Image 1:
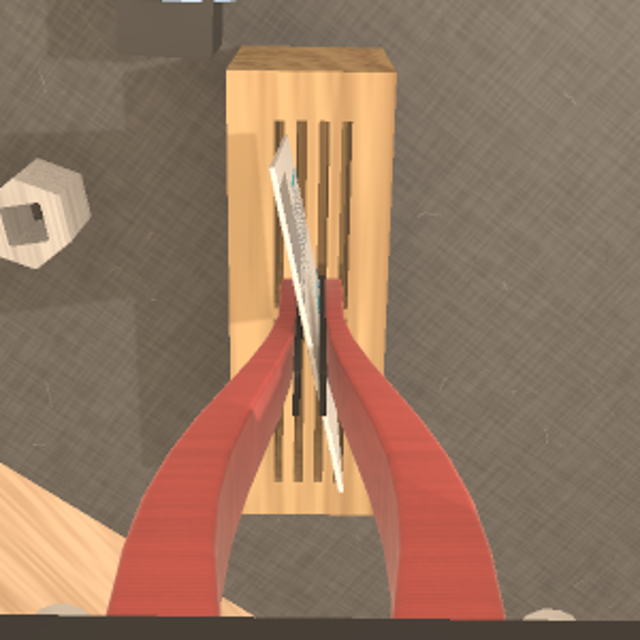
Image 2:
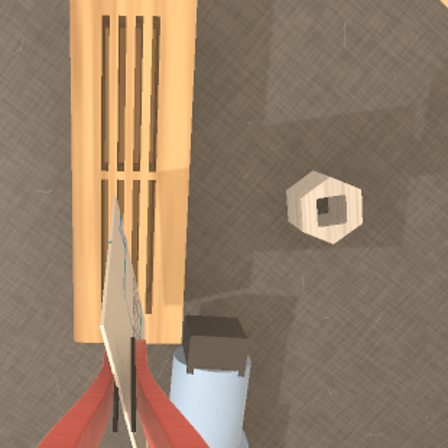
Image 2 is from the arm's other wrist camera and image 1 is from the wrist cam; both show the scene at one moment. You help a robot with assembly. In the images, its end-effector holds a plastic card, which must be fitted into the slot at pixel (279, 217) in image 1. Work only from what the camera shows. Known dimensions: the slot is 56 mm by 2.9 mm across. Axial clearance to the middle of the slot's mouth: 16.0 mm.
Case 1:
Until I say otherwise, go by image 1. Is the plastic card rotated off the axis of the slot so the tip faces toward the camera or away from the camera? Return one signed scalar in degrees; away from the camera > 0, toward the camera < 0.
10

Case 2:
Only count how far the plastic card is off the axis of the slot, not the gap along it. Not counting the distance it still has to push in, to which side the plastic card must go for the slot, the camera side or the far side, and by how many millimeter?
To the far side, 1 mm.

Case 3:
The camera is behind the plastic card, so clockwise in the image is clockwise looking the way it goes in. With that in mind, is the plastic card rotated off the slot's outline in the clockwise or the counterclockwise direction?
It's rotated off in the counterclockwise direction.

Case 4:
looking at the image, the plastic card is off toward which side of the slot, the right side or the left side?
the right side

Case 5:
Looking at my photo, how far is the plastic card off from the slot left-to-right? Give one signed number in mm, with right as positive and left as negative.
+8 mm

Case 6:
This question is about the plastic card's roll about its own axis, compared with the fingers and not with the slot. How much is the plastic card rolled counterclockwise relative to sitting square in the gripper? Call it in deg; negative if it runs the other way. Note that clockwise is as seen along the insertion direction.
13
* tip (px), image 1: (307, 235)
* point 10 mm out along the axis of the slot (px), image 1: (277, 229)
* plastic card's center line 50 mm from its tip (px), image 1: (307, 280)
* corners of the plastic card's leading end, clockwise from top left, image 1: (285, 140), (288, 139), (328, 328), (325, 328)
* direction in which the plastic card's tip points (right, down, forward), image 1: [-0.01, -0.10, 0.99]
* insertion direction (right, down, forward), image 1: [0.00, -0.28, 0.96]
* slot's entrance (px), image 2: (150, 249)
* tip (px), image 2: (130, 261)
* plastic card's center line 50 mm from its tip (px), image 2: (128, 335)
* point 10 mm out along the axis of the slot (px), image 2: (151, 255)
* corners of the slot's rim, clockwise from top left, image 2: (148, 180), (155, 180), (151, 313), (145, 313)
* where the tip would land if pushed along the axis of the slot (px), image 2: (130, 250)
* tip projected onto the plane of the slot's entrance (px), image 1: (308, 215)

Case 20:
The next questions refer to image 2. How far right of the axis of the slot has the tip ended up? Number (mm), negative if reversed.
-8

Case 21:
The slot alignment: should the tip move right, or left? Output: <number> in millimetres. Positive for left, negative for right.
-8

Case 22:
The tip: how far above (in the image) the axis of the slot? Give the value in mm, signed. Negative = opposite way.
-1
